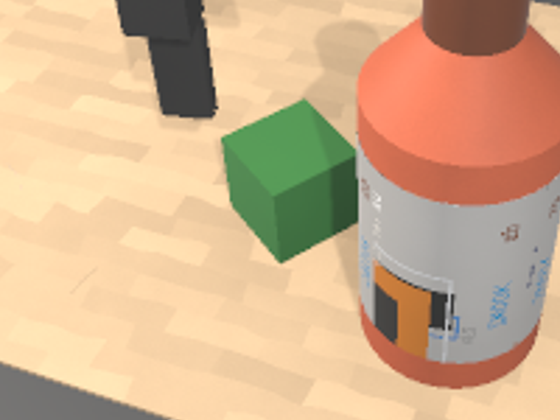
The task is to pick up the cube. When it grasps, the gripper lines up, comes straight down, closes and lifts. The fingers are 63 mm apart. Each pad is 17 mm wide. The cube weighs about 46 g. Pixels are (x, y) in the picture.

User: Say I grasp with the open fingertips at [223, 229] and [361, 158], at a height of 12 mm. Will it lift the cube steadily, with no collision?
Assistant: Yes.
